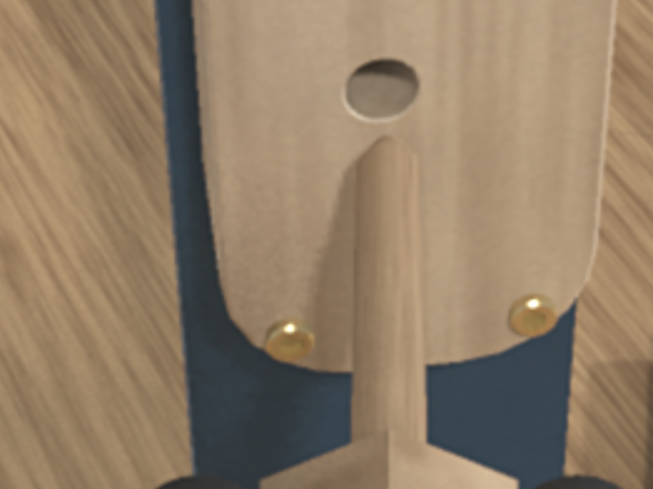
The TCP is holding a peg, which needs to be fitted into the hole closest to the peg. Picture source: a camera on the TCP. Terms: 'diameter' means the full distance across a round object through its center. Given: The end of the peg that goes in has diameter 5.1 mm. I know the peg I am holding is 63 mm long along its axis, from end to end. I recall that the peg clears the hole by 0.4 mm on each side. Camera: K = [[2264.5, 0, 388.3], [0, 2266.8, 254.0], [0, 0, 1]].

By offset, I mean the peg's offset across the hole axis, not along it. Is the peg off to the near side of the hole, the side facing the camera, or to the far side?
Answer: far
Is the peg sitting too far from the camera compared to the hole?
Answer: Yes
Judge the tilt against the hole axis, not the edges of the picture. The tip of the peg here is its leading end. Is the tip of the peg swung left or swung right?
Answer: It's swung right.
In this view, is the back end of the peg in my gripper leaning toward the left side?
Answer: Yes
